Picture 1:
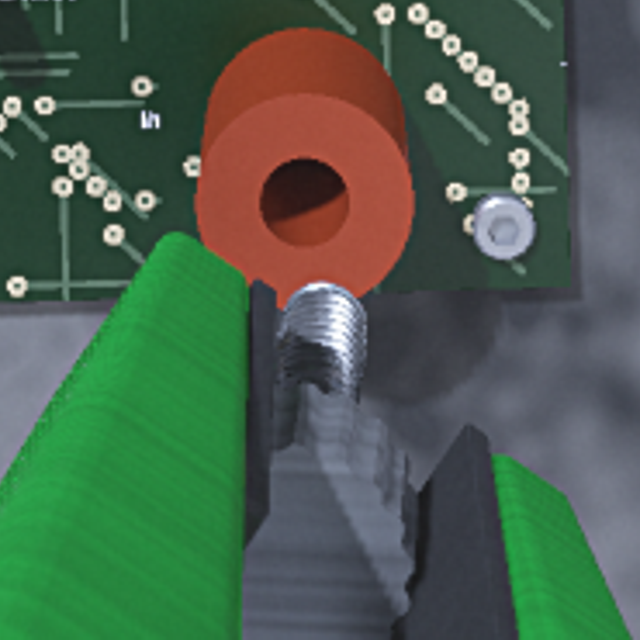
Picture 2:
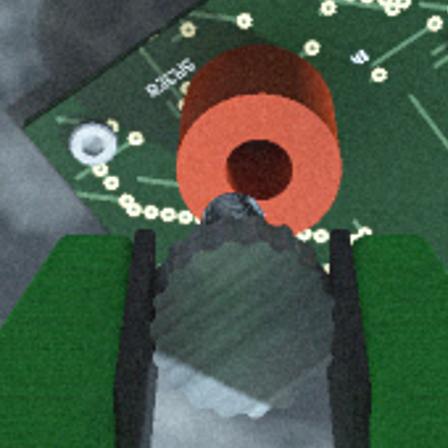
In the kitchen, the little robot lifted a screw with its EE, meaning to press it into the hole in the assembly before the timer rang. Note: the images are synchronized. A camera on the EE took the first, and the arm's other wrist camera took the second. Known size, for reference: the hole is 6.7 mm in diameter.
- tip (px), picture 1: (325, 321)
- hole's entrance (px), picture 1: (304, 202)
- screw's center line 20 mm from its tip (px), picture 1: (292, 527)
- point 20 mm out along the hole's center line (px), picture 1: (303, 345)
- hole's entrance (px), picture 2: (258, 170)
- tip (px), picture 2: (233, 221)
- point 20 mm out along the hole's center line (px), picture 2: (261, 272)
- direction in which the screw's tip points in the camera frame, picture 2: [-0.04, -0.19, 0.98]
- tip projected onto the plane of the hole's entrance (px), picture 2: (233, 160)
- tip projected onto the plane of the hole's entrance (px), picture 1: (324, 232)
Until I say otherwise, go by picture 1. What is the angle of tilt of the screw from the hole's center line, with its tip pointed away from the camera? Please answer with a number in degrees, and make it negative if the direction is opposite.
-5
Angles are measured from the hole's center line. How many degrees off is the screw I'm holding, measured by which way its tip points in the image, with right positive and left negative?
6°
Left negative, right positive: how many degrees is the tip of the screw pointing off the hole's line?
6°
